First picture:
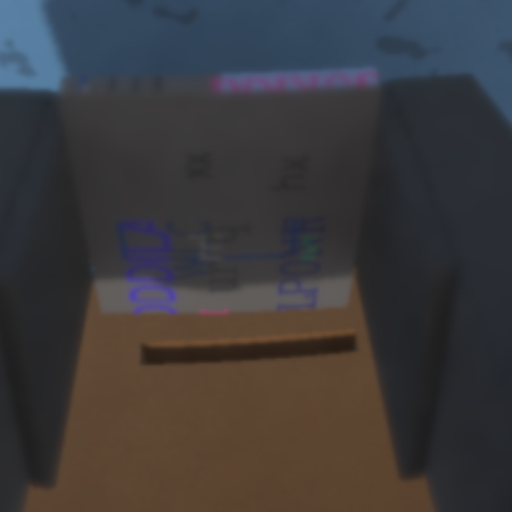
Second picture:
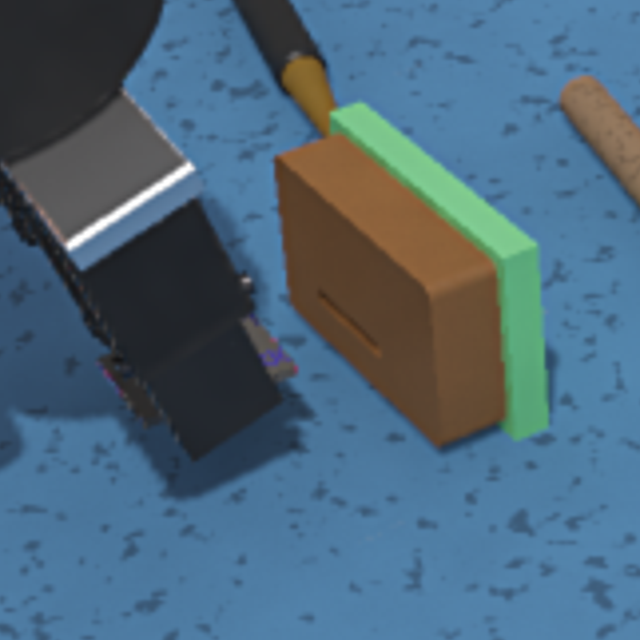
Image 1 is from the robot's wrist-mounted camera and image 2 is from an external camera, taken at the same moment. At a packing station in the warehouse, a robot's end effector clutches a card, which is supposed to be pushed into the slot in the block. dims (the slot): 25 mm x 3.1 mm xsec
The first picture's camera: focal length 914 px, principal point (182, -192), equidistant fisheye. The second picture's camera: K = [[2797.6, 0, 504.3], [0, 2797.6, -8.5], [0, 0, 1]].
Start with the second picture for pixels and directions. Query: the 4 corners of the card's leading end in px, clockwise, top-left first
(247, 306), (298, 365), (299, 374), (248, 315)

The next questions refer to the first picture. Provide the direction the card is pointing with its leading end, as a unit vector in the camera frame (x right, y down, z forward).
[0.04, 0.88, 0.47]

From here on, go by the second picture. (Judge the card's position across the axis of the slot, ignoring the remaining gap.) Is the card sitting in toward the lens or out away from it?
in

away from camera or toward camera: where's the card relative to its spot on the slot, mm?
toward camera, 3.6 mm

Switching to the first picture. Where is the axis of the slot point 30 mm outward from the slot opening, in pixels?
(230, 198)

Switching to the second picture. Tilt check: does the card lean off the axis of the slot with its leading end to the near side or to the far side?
near side

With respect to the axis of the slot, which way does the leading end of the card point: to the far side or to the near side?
near side

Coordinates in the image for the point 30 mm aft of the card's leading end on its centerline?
(129, 389)

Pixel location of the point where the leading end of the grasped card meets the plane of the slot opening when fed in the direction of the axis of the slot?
(350, 309)

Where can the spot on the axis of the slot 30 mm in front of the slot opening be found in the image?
(213, 375)

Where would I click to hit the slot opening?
(348, 322)

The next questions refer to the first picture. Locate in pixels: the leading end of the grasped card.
(224, 304)

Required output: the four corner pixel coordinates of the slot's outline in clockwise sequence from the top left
(140, 342), (355, 329), (358, 351), (139, 365)

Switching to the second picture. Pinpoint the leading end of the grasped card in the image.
(272, 340)

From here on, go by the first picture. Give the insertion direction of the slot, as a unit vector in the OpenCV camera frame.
[0.11, 0.88, 0.46]

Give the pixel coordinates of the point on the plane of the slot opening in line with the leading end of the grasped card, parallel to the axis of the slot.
(235, 379)

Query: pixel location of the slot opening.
(248, 349)

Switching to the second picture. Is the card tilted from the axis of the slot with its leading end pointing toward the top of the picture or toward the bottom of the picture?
down

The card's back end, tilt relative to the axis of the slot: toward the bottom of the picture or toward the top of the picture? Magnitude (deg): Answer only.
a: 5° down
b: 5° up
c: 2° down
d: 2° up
d
